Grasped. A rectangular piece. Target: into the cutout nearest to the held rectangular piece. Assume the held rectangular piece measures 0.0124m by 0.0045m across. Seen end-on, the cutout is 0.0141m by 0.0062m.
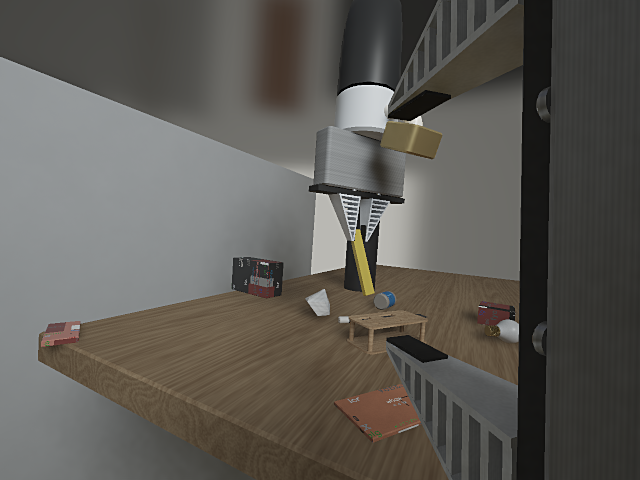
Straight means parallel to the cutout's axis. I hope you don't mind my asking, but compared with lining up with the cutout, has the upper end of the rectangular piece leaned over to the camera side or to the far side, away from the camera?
Far side
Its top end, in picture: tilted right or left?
left
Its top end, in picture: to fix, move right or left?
right
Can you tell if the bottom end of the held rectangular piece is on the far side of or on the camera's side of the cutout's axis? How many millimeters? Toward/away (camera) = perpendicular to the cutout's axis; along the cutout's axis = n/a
Hard to tell from this view: probably between 9 mm to the camera's side and 7 mm to the far side. A closer look or another angle would help.
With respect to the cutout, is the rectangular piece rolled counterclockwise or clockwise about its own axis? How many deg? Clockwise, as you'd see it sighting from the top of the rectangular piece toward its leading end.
Hard to tell from this view: probably between 14° clockwise and 25° counterclockwise. I'd look again from closer, or from another side.
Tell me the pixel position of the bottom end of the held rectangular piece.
(368, 294)
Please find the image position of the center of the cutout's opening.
(365, 318)
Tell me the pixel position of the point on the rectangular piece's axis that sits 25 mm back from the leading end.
(363, 271)
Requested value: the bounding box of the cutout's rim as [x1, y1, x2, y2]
[358, 316, 372, 319]
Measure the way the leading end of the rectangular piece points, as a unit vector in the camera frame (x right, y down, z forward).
[0.20, 0.97, -0.12]
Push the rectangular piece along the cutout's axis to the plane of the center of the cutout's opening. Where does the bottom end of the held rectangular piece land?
(367, 318)
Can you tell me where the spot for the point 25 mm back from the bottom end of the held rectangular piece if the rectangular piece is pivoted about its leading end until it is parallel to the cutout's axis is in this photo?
(370, 271)
